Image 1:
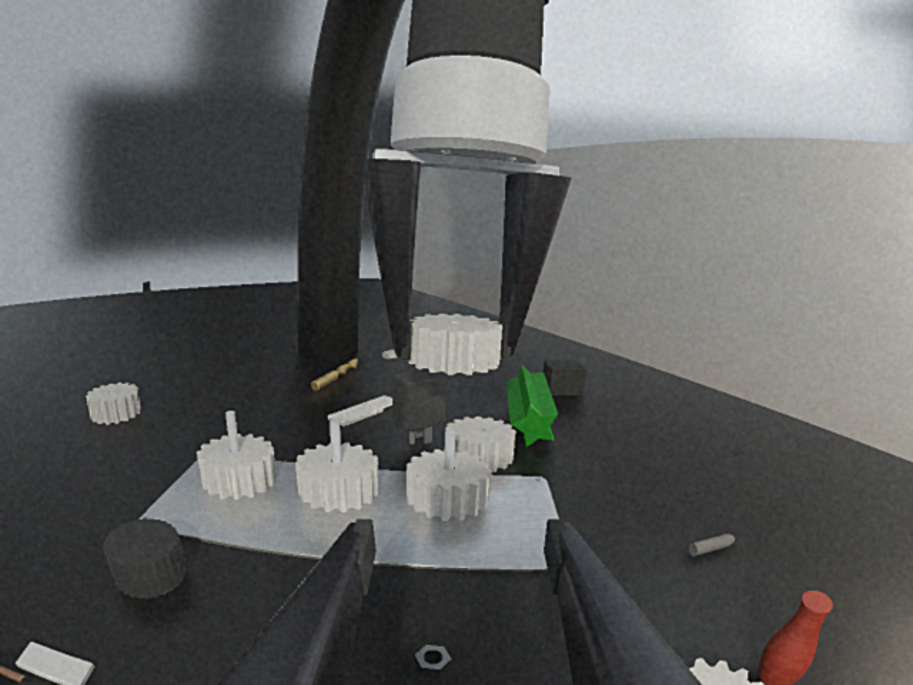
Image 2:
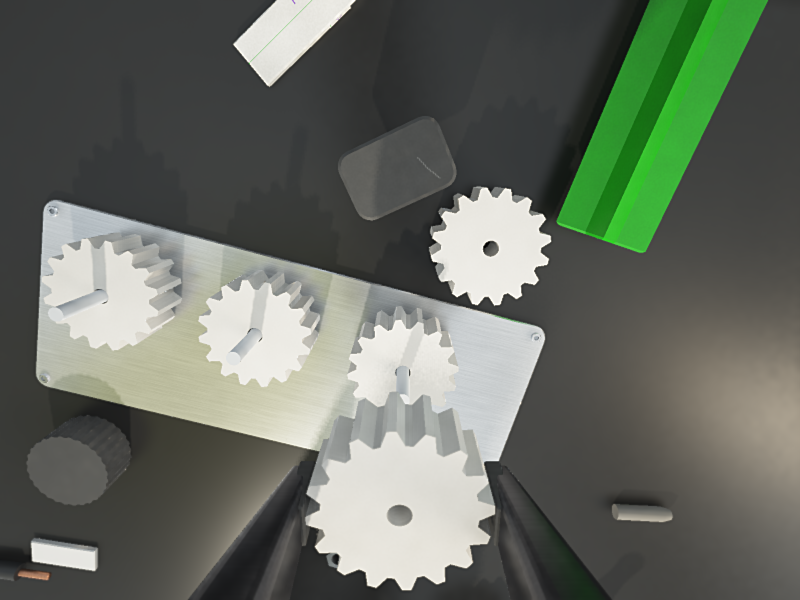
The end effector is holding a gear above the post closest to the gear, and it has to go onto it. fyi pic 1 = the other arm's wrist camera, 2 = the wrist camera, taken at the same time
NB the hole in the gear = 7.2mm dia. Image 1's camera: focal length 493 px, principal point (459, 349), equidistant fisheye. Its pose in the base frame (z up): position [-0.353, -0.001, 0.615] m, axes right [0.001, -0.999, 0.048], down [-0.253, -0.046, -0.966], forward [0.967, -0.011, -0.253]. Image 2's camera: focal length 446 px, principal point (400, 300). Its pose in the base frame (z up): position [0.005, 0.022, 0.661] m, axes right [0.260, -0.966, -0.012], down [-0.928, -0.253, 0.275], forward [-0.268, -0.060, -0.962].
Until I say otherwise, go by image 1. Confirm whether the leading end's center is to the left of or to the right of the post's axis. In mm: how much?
left, 0.3 mm
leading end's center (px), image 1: (453, 360)
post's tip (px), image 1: (450, 428)
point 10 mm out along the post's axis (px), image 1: (451, 412)
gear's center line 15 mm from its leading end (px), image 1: (454, 335)
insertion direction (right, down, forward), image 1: [-0.05, 0.97, 0.25]
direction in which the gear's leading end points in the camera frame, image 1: [-0.05, 0.97, 0.25]
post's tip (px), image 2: (402, 400)
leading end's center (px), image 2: (400, 464)
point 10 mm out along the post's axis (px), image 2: (402, 413)
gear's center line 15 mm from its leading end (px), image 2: (399, 497)
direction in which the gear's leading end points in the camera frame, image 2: [0.01, -0.27, 0.96]
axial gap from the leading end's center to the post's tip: 41.9 mm
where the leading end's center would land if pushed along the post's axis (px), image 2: (401, 400)
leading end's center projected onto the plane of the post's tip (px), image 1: (450, 428)
